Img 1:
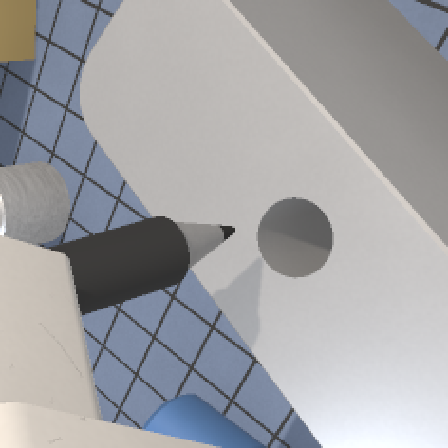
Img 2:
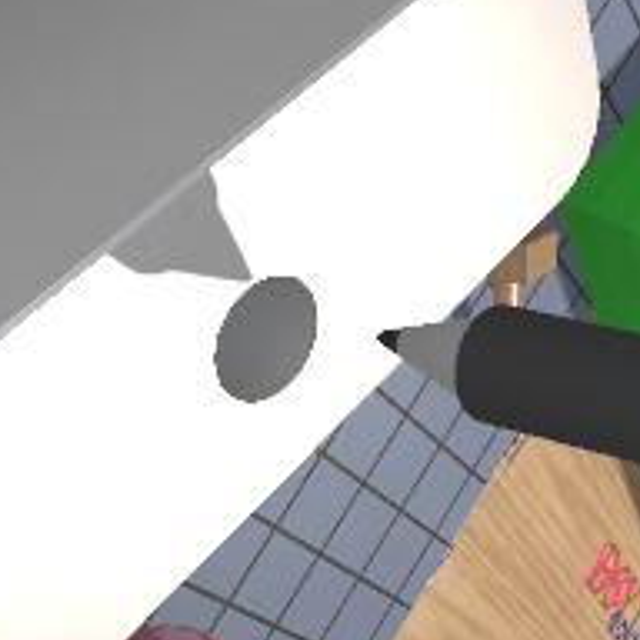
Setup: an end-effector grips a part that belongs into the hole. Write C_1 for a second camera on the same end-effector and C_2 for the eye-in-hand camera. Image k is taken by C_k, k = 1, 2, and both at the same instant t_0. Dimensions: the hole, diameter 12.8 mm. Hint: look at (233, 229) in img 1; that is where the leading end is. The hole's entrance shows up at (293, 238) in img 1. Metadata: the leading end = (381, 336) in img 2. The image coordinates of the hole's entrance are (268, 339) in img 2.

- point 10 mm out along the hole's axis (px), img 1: (256, 248)
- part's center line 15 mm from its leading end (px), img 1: (157, 253)
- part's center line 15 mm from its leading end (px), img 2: (507, 366)
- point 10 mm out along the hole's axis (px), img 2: (349, 377)
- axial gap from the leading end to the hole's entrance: 10 mm
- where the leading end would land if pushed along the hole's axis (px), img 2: (298, 299)
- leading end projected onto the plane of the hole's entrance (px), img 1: (270, 220)
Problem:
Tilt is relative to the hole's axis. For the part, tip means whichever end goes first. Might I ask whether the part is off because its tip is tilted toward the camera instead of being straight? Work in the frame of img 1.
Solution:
Yes
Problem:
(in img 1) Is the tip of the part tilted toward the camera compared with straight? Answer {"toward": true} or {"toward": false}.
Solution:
{"toward": true}
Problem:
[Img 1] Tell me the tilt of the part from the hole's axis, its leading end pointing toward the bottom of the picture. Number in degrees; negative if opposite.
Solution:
-2
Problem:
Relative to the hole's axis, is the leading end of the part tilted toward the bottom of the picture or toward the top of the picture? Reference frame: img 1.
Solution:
up
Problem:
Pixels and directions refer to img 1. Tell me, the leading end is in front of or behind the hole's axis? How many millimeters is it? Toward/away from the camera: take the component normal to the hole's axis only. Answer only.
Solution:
behind, 3 mm
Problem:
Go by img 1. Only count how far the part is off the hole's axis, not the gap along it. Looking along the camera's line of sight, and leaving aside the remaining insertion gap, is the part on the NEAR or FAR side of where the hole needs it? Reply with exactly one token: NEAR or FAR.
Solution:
FAR
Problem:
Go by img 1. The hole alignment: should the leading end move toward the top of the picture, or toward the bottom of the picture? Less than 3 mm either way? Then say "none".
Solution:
down
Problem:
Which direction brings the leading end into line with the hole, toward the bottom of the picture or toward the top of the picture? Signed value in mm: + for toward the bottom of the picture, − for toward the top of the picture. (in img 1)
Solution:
4
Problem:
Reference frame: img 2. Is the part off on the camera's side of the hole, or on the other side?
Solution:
the other side
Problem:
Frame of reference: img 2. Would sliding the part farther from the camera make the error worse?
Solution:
Yes
